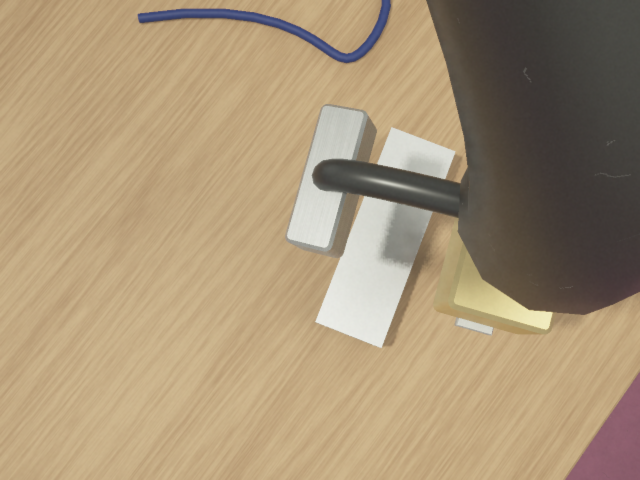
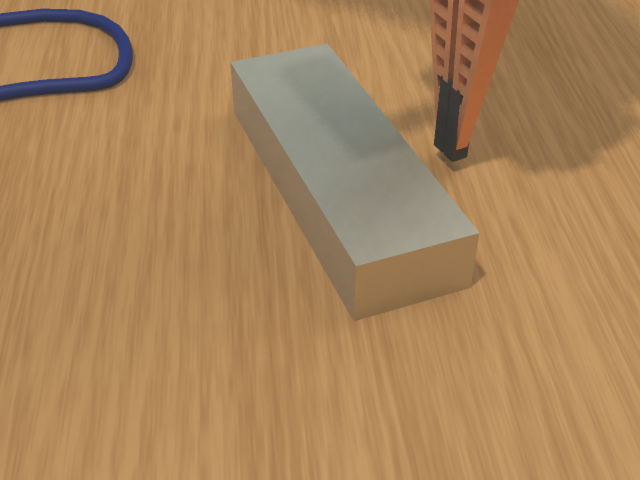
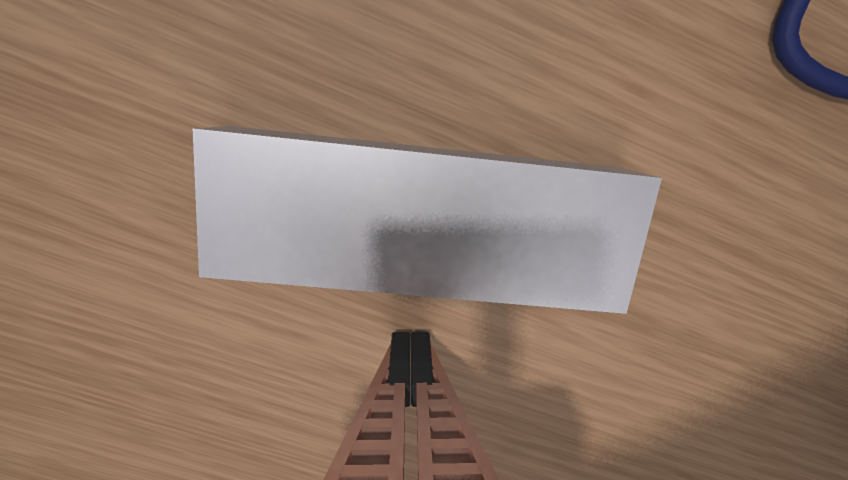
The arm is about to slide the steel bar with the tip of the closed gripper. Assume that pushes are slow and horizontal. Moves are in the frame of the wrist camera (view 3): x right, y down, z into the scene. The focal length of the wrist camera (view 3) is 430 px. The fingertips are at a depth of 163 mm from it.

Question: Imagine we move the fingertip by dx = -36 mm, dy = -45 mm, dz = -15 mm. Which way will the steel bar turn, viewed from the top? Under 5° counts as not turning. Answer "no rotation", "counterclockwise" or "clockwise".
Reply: clockwise

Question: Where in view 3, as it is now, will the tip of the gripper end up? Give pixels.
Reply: (305, 219)

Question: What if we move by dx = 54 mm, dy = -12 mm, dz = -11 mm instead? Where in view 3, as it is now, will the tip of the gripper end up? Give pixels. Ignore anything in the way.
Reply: (563, 314)
